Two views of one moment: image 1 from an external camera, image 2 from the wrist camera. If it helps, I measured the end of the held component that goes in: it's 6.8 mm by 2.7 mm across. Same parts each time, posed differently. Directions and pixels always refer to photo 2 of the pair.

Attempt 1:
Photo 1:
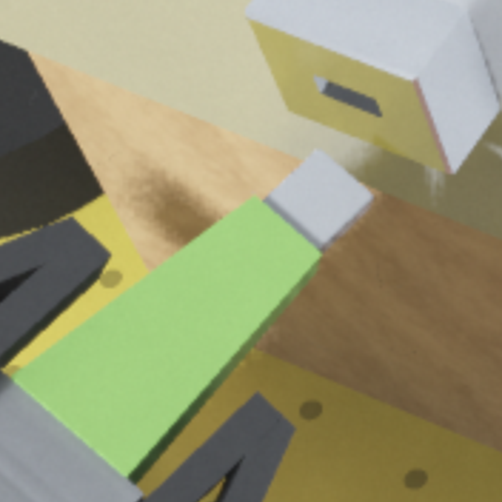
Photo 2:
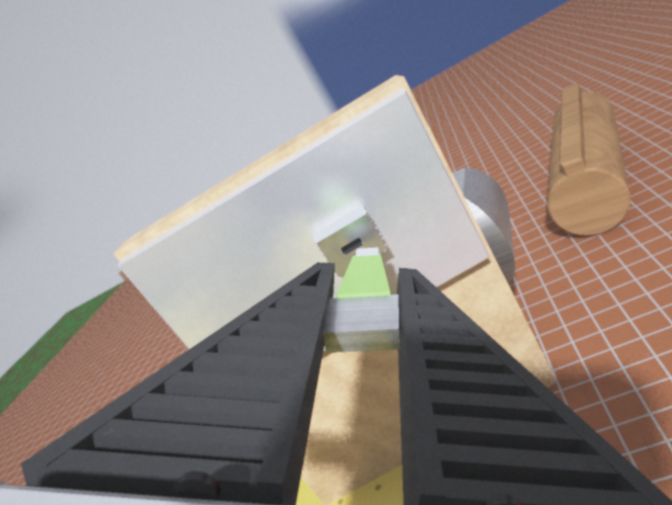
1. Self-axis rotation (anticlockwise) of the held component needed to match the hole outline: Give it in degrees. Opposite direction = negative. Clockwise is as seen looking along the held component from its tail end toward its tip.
25
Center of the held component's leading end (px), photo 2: [368, 252]
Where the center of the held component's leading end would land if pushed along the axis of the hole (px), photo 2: [364, 244]
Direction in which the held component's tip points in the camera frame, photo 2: [0.04, -0.39, 0.92]
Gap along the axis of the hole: 7 mm

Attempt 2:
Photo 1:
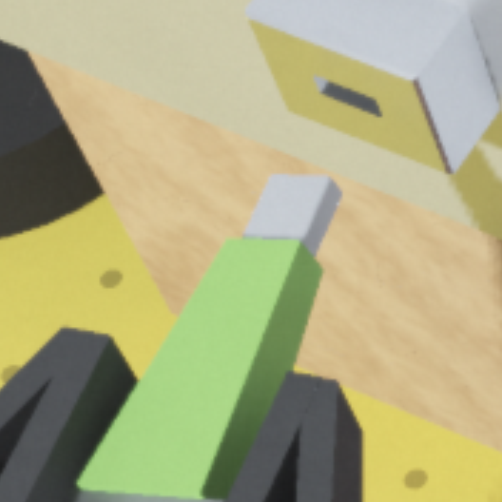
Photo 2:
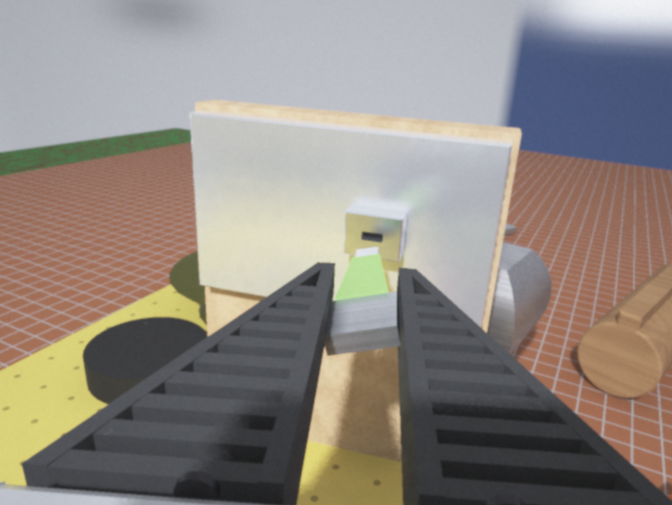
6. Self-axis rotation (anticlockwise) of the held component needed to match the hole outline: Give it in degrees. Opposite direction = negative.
-14
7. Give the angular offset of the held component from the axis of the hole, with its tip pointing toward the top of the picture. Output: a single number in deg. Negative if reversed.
2
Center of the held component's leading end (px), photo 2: [367, 252]
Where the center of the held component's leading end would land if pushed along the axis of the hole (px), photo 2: [374, 242]
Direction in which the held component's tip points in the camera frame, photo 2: [0.04, -0.39, 0.92]
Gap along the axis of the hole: 9 mm
